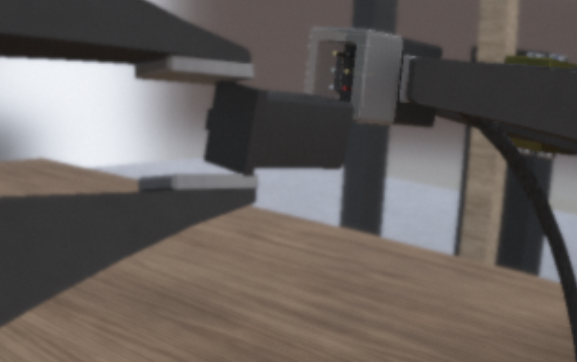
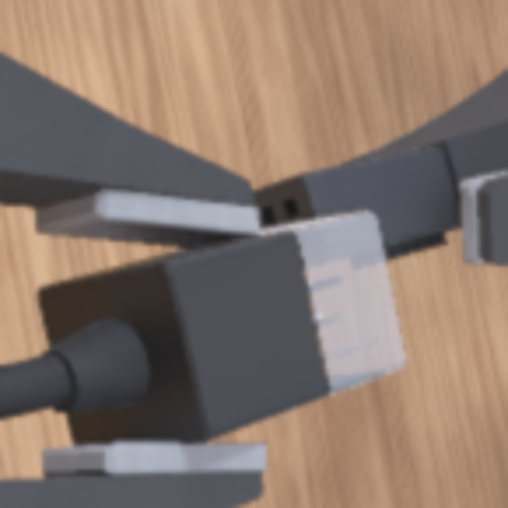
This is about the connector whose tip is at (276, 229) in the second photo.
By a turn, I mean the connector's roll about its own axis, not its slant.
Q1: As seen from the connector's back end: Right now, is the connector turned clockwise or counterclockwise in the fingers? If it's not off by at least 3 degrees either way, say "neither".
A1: clockwise
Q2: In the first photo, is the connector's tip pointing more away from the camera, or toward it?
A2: away
